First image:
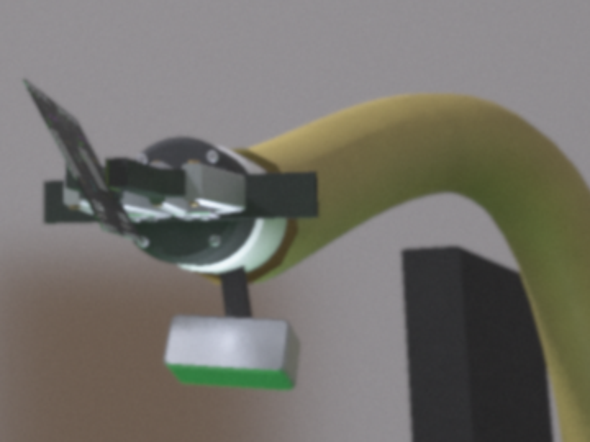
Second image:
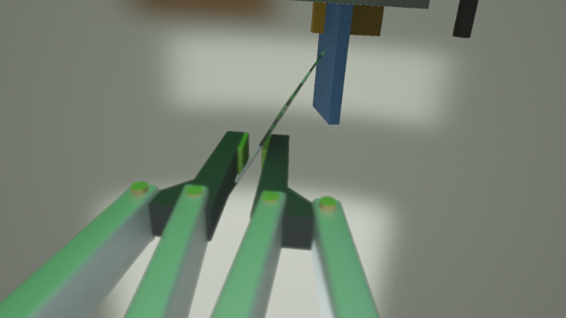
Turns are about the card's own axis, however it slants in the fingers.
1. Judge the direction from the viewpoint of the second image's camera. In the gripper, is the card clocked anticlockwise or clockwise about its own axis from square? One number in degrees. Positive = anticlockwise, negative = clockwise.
-28
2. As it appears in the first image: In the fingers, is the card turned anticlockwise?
Yes
